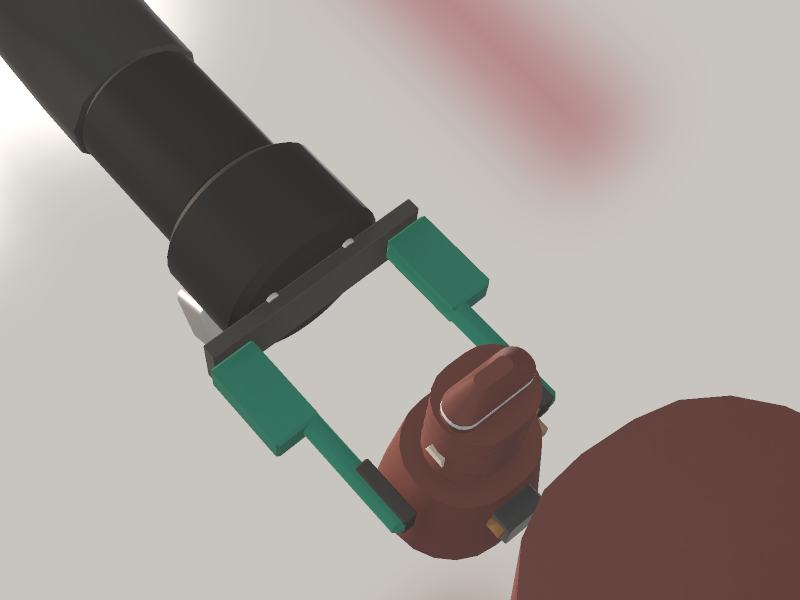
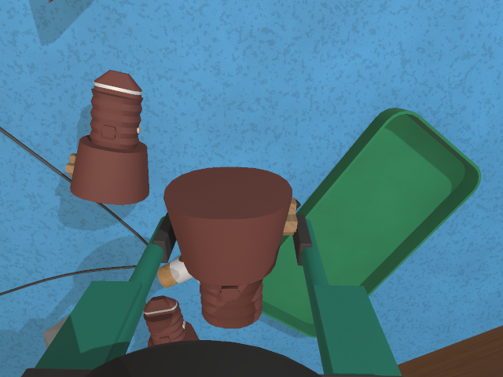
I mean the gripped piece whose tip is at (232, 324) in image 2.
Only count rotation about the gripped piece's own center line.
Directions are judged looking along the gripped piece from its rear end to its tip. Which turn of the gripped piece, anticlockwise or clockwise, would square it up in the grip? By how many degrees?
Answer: clockwise, 2 deg

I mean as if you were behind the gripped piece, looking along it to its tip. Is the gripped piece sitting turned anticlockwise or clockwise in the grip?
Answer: anticlockwise

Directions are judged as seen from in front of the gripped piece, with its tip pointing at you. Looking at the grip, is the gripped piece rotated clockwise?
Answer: yes
